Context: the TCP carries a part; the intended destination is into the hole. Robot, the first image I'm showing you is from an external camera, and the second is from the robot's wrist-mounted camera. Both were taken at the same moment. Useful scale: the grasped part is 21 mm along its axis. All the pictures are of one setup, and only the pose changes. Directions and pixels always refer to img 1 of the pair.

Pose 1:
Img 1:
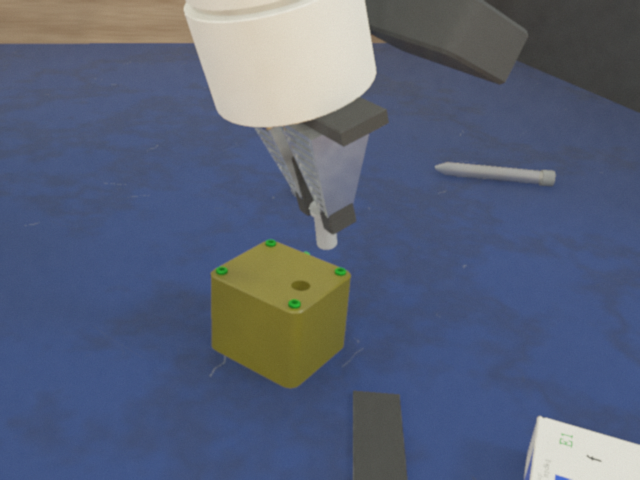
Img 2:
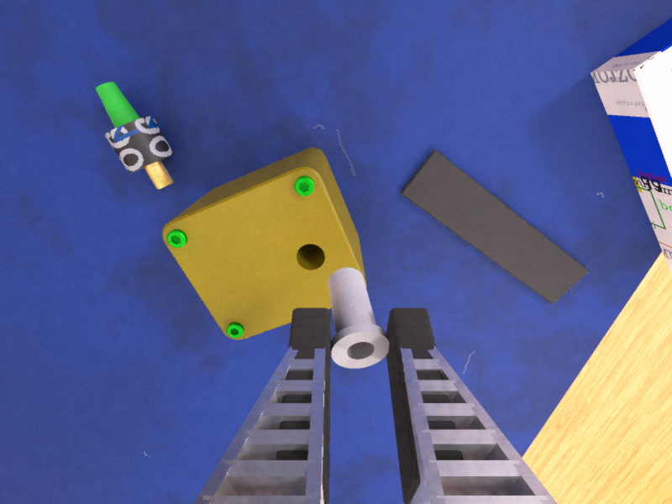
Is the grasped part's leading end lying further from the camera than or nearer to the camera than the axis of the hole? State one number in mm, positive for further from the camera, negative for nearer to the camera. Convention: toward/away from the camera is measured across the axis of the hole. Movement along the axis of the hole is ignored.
-6

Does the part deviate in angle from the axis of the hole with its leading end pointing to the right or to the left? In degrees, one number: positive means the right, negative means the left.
8
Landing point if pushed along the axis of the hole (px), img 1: (322, 293)

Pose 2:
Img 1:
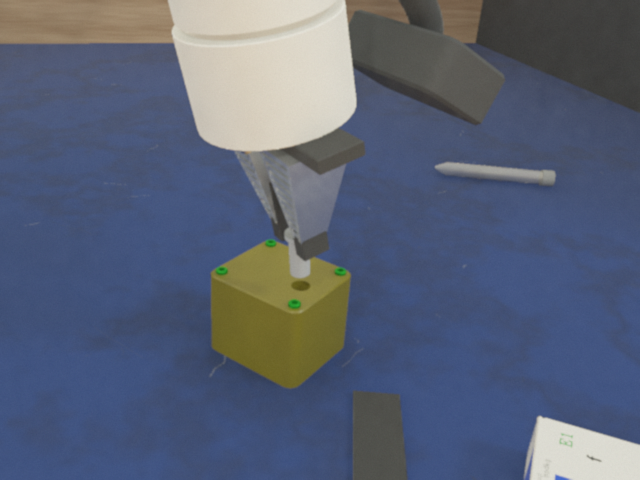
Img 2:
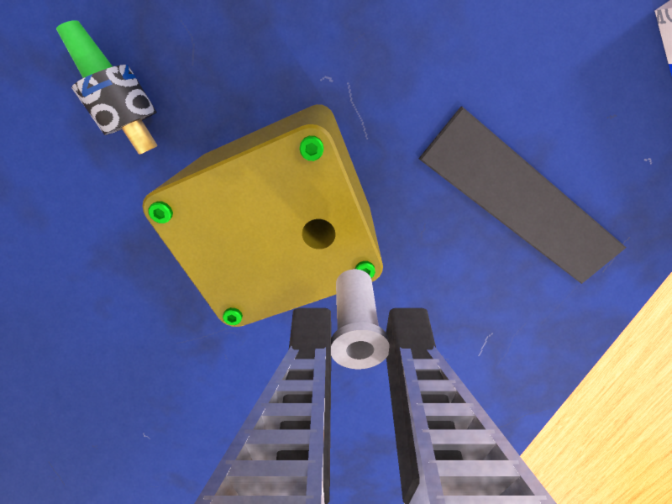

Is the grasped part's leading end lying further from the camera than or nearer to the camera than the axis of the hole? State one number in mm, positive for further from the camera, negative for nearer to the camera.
-11

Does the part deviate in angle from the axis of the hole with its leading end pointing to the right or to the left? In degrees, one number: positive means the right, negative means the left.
5
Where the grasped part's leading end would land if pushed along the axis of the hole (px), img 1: (298, 298)

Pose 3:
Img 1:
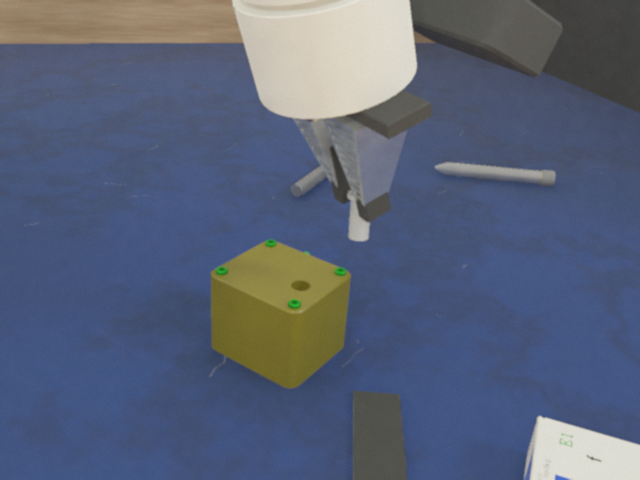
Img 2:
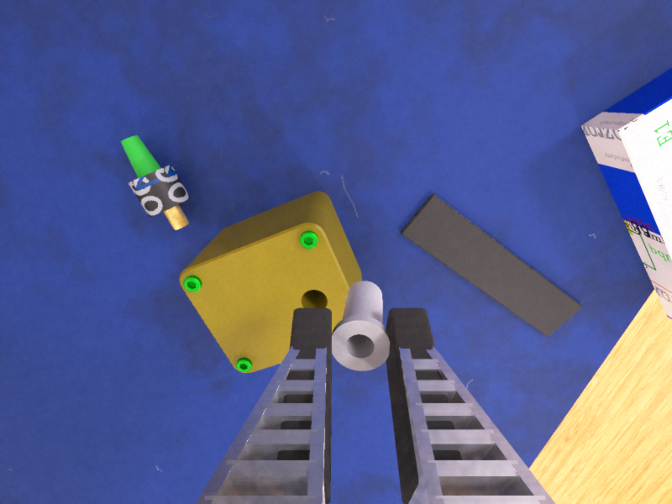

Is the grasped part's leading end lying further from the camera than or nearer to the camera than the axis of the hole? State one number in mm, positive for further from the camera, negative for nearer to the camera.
-2

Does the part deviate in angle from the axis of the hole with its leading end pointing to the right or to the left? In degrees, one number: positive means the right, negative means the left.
2
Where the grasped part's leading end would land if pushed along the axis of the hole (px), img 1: (352, 291)

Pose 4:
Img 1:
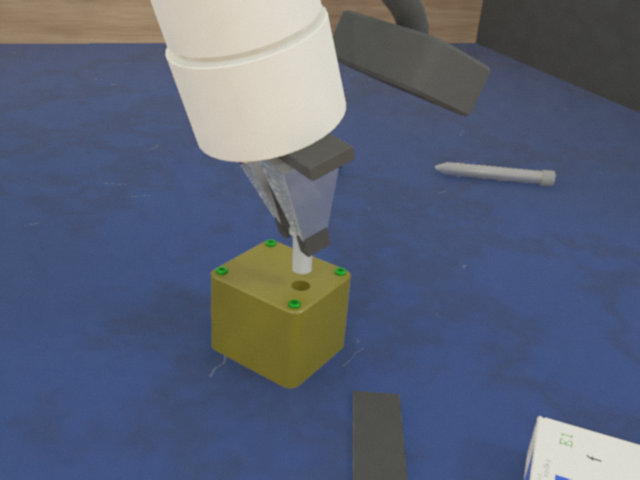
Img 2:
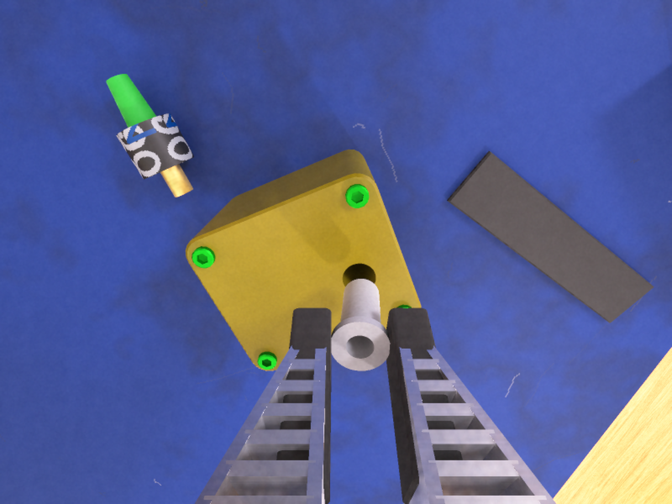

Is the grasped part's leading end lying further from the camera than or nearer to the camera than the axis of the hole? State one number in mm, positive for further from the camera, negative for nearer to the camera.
0

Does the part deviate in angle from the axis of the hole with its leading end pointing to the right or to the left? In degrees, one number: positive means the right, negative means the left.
2
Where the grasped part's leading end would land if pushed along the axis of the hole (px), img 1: (301, 285)

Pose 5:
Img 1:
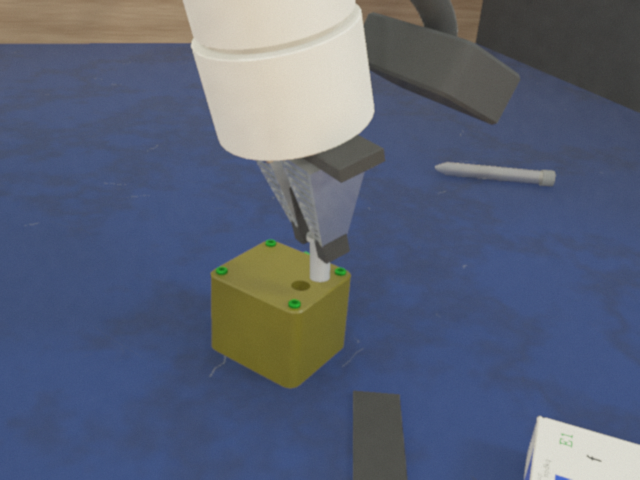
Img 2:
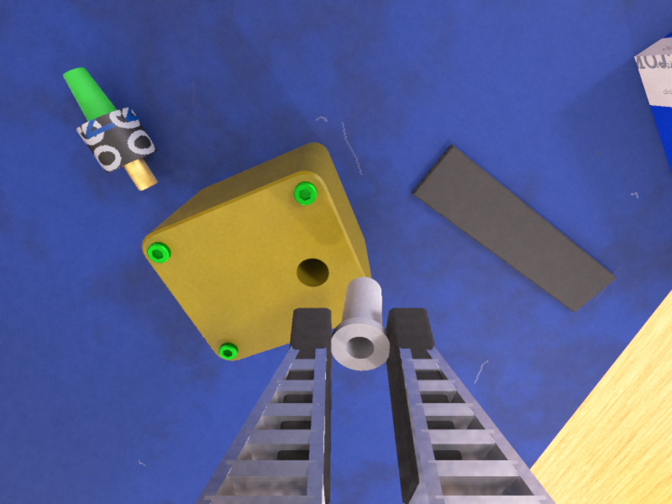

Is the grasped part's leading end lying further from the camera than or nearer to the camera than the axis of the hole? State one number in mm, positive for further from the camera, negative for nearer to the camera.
-11

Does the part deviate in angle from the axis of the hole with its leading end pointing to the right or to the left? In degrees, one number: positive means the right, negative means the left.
3
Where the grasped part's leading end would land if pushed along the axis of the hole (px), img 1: (318, 299)

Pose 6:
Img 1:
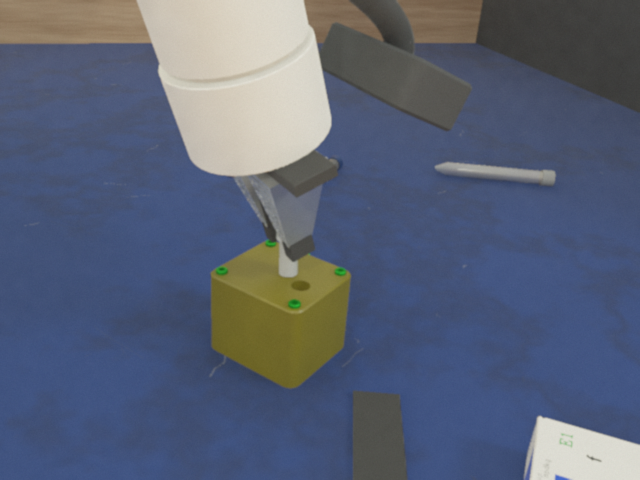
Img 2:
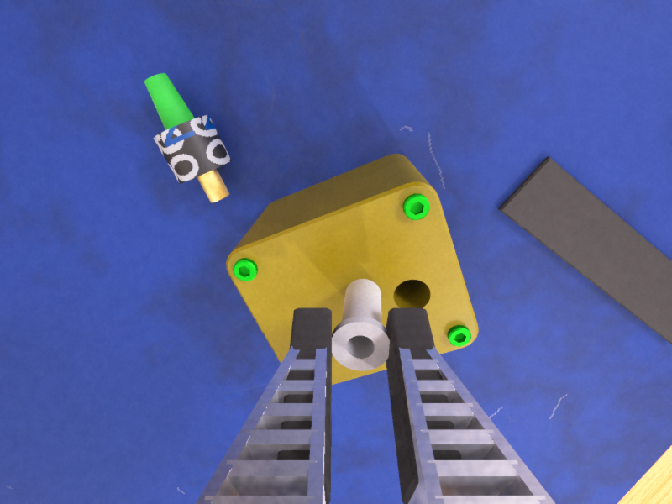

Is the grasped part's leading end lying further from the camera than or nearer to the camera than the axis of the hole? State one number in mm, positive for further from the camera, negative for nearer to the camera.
11

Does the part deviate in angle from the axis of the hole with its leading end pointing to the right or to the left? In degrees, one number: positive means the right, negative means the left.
1
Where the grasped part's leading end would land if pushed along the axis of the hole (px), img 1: (288, 273)
